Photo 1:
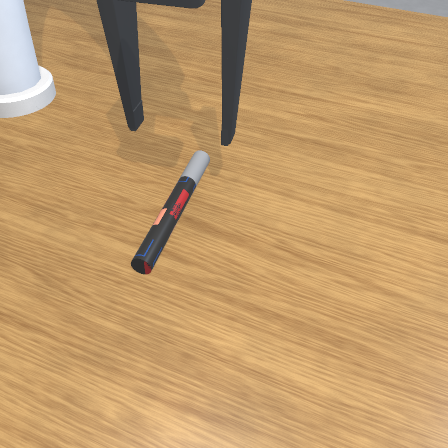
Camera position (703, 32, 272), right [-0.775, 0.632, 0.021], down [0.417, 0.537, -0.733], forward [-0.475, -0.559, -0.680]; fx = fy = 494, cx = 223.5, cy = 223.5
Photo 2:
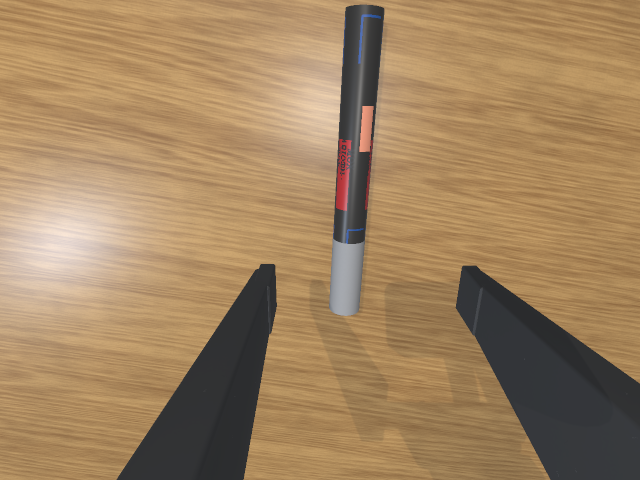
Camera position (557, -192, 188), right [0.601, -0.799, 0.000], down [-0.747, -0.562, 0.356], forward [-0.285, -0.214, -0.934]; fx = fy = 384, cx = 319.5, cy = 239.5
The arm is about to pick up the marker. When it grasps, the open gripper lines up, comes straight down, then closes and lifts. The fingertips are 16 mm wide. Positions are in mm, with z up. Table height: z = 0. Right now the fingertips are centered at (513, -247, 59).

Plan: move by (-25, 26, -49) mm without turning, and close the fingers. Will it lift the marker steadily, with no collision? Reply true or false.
false

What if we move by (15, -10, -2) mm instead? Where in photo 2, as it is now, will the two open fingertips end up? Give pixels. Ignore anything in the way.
(321, 270) and (503, 271)

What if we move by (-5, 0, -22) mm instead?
(275, 270) and (433, 271)

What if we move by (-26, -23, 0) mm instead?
(285, 361) and (453, 362)

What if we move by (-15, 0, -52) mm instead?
(270, 259) and (404, 260)
